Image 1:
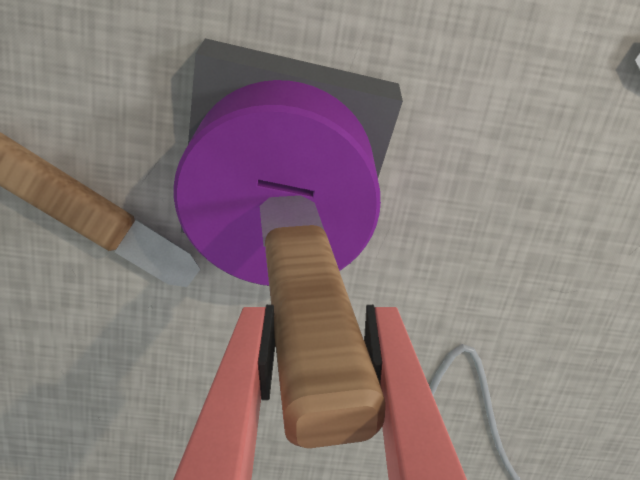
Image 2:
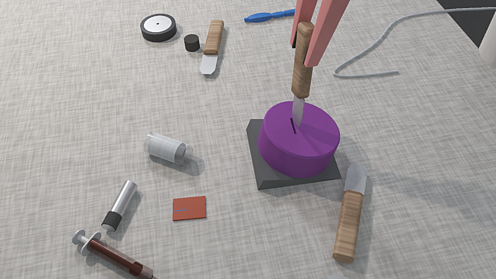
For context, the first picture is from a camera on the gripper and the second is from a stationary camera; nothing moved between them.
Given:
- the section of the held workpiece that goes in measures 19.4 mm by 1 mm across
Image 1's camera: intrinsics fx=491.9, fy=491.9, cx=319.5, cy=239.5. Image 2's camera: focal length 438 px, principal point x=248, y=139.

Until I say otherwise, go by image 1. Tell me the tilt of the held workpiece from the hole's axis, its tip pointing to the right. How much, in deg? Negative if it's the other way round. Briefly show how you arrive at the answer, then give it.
Tip at x=285, y=197
50 mm back along its center line: x=300, y=265
If it were straight, that would be at x=274, y=281
The difference has a component of 23.9 px to the right
At about 3.56 px/mm, that's 23.9 / 3.56 = 6.7 mm
Its back end leans asin(6.7 / 50) = 8° that way, so its tip points to the left
=> -8

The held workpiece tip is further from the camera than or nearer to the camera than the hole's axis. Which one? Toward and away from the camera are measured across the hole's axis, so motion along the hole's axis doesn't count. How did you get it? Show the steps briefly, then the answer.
Image 1: tip at x=285, y=197, hole at x=285, y=188
Image 2: tip at x=296, y=123, hole at x=293, y=125
Let g be the gap along the axis, d the offset away from image 1's camera, and s the offset to the right in image 1
s ≈ 0.3 mm
In image 1 it looks 2.9 mm out along the axis: 0.47 g + 0.89 d = 2.9
In image 2 it looks 2.8 mm out along the axis: 0.72 g + 0.35 d + 0.6 s = 2.8
Solving: g = 2.8 mm, d = 1.8 mm
=> further

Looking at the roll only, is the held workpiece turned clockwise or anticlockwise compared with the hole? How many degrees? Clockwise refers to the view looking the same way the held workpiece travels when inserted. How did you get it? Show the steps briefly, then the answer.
Across its tip, its midline runs from x=269, y=198 to x=301, y=196
Matched to the hole, that would run from x=269, y=194 to x=300, y=199
So it's rolled about 13° anticlockwise
=> 13° anticlockwise

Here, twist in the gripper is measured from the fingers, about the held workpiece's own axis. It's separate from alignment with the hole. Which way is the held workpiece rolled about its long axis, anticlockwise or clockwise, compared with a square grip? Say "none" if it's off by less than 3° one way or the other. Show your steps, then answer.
Across its tip, its midline runs from x=269, y=198 to x=301, y=196
Square in the fingers, that would run from x=269, y=197 to x=301, y=196
So it's rolled about 0°
=> none

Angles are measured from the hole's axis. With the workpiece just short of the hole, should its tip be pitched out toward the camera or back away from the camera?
Out toward the camera

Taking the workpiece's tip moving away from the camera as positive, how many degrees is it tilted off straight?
7°
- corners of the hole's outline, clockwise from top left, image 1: x=258, y=180, x=313, y=191, x=312, y=197, x=257, y=186
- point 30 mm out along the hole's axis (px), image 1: x=279, y=232
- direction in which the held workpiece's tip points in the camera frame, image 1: [-0.15, -0.46, 0.88]
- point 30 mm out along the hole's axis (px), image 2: x=301, y=104
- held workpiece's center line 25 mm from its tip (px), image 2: x=298, y=103
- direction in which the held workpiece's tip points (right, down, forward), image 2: [-0.02, 0.74, 0.67]
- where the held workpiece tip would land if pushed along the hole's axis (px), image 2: x=295, y=125
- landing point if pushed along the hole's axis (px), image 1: x=285, y=193
